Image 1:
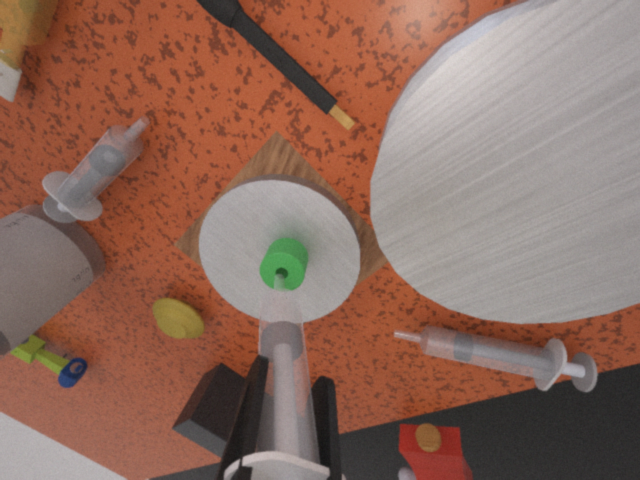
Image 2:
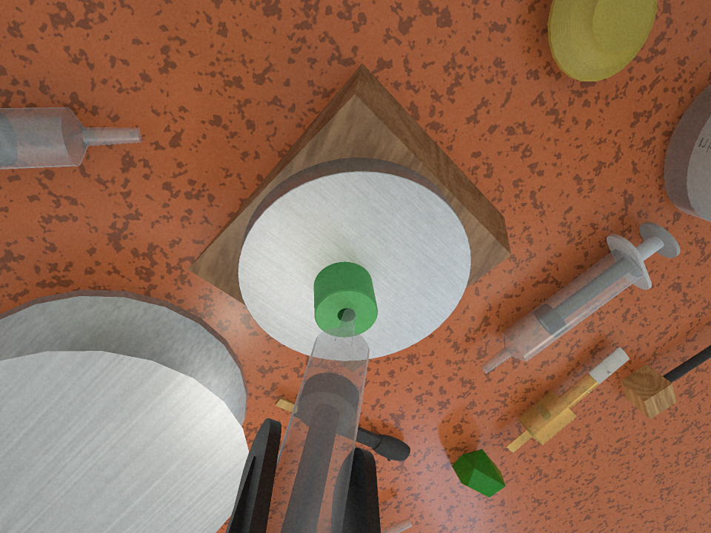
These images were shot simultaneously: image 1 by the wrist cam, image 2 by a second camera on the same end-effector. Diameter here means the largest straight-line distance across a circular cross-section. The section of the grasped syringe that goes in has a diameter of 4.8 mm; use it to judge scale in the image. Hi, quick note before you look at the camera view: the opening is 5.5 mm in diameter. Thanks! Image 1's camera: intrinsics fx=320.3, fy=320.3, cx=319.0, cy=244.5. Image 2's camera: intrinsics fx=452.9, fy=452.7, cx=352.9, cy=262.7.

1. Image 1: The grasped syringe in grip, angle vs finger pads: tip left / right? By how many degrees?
7 deg left

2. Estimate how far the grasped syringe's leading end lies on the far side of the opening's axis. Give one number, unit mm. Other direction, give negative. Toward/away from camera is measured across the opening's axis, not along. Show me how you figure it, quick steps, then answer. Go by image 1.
Image 1: tip at [279, 277], opening at [281, 273]
Image 2: tip at [350, 313], opening at [346, 315]
Let g be the gap along the axis, d the offset away from image 1's camera, and s the offset to the right in image 1
s ≈ -0.5 mm
In image 1 it looks 2.0 mm out along the axis: 0.56 g + 0.83 d = 2.0
In image 2 it looks -0.3 mm out along the axis: 0.66 g - 0.68 d - 0.31 s = -0.3
Solving: g = 1.1 mm, d = 1.7 mm
Answer: +1.7

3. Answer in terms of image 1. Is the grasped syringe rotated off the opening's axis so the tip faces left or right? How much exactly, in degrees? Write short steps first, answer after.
Tip at [279, 277]
50 mm back along its center line: [283, 383]
If it were straight, that would be at [243, 374]
The difference has a component of 41.4 px right
At about 3.54 px/mm, that's 41.4 / 3.54 = 11.7 mm
Its back end leans asin(11.7 / 50) = 14° that way, so its tip points left
Answer: 14 deg left

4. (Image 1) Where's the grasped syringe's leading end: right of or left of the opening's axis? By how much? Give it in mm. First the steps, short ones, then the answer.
Tip at [279, 277], opening at [281, 273]
Gap along the axis ≈ 1.1 mm
Pushed straight in, it lands at [279, 276]
Its miss has a component of 1.2 px left
Scale that way ≈ 2.39 px/mm
Offset = 1.2 / 2.39 = 0.5 mm
Answer: 0.5 mm left

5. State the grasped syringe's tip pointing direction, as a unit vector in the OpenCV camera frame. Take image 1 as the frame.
[-0.13, -0.52, 0.84]

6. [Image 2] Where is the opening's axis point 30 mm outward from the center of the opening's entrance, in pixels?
[355, 395]

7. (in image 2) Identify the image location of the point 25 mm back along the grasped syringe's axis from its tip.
[336, 372]

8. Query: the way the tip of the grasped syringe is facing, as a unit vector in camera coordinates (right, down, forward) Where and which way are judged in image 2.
[0.13, -0.50, 0.86]

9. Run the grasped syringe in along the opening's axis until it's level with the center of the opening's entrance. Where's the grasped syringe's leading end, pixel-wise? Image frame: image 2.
[349, 311]
